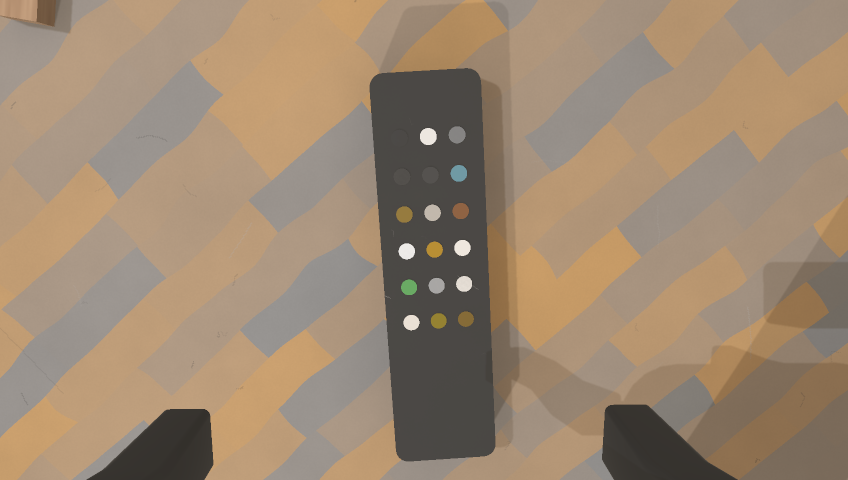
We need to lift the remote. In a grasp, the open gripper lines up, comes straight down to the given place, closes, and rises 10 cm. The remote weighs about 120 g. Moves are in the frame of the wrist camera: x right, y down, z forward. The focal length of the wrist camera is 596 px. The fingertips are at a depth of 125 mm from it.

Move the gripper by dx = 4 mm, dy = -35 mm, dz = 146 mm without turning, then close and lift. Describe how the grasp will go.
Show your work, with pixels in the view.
Open fingertips: (335, 254) and (516, 254)
Their height above the table: 5 mm
Way in: clear.
The fingers overlap it by 14 mm from their tips.
Width at the pads: 46 mm
Once gripped, the pads press on it head-on.
Weight: about 120 g
Center of mass: (435, 271), 8 mm horizontally from the middle of where it's gripped
The pads can hold that.
Answer: It's held firmly, and lifts cleanly.
